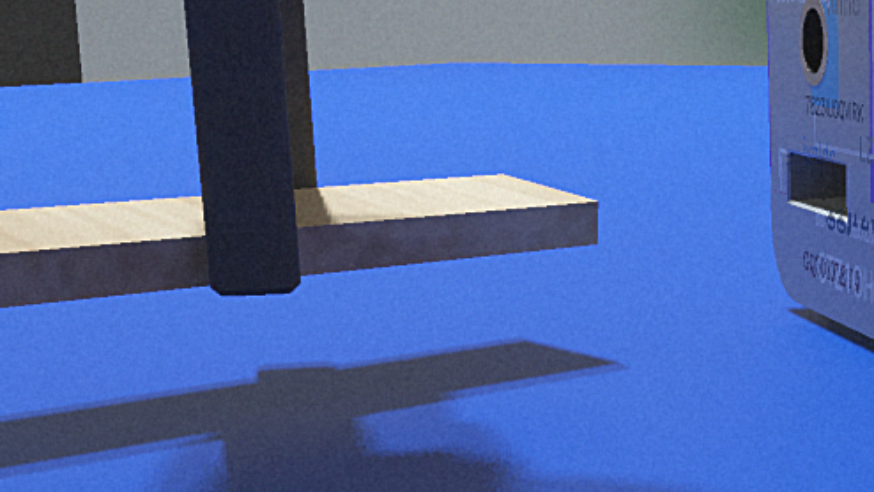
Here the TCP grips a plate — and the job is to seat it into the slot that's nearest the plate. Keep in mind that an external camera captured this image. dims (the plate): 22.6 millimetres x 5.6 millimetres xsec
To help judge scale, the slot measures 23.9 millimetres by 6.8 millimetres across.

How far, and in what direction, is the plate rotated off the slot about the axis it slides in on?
5 degrees clockwise

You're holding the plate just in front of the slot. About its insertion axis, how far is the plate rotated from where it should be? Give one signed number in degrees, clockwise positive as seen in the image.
+5°

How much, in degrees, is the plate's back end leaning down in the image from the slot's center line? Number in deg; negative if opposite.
2

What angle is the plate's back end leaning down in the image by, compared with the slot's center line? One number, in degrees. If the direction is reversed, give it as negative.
2

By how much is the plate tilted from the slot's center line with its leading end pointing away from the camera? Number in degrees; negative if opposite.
21

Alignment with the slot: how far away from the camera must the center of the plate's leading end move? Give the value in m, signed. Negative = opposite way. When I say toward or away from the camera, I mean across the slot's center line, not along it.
-0.004

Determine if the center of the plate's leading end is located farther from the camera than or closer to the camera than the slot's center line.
farther
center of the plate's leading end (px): (549, 208)
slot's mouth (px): (815, 183)
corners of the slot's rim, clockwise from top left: (787, 152), (845, 165), (845, 218), (787, 199)
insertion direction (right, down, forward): [0.93, -0.07, 0.37]
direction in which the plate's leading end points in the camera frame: [0.73, -0.12, 0.68]
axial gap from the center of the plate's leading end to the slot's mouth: 0.035 m
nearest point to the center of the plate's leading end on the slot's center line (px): (554, 195)
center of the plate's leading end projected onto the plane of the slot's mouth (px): (806, 195)
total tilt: 21°
